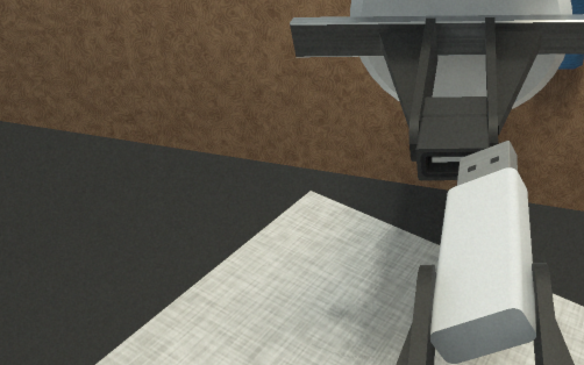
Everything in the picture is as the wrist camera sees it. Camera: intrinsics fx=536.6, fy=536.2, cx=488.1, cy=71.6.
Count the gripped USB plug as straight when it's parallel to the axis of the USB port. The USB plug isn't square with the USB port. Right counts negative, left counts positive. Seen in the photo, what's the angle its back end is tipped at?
2°

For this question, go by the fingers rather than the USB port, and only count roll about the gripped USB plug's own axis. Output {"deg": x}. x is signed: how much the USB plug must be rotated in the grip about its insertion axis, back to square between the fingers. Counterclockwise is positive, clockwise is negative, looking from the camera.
{"deg": -25}

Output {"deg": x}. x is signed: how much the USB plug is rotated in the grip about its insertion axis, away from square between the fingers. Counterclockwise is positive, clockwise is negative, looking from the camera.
{"deg": 25}

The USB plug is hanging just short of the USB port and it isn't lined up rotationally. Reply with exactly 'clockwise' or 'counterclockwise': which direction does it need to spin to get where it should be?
clockwise

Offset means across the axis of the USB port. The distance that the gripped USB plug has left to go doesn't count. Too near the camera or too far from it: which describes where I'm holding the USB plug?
Too near the camera.

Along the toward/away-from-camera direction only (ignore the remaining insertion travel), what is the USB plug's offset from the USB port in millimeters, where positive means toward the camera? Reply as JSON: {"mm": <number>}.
{"mm": 4.5}

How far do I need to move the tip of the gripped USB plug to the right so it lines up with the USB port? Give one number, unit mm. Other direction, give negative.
-7.9

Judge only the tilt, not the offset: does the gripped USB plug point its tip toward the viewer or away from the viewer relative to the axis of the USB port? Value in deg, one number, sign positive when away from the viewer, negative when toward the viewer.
2

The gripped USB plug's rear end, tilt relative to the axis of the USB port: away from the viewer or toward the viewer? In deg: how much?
2° toward
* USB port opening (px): (453, 164)
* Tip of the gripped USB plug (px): (488, 156)
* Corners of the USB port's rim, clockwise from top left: (425, 156), (480, 155), (480, 172), (426, 173)
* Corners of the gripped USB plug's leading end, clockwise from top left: (459, 158), (509, 139), (517, 155), (468, 173)
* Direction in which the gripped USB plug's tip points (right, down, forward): [0.02, -0.43, 0.90]
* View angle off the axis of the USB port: 38°
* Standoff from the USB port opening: 2.7 mm
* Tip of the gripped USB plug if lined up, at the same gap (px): (452, 172)
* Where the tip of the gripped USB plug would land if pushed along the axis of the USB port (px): (488, 149)
